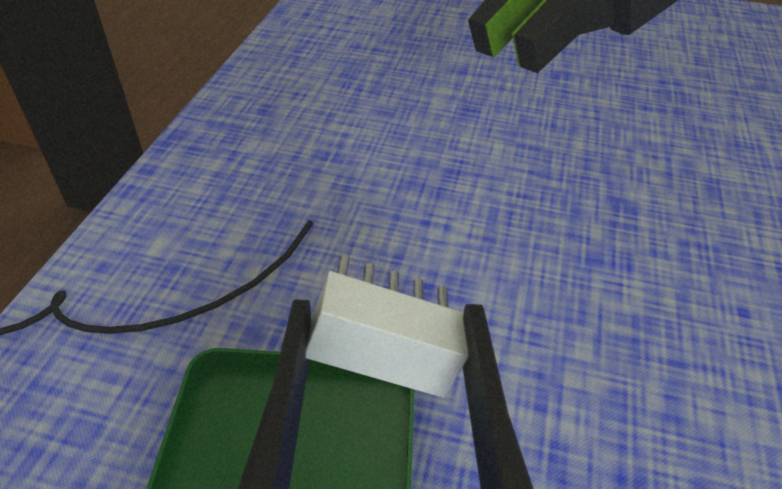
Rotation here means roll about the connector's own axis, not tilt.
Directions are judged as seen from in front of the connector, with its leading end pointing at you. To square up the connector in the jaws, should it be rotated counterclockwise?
No

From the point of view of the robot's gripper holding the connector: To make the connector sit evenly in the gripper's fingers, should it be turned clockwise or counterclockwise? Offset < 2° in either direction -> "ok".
Counterclockwise

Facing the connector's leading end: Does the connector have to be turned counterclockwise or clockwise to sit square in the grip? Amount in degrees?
18.1° clockwise
